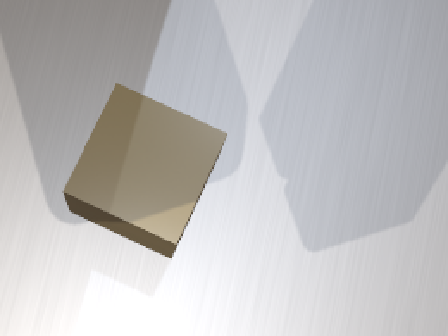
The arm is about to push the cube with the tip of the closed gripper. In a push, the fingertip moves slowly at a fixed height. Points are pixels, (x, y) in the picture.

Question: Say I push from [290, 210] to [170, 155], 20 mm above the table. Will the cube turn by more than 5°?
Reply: Yes.
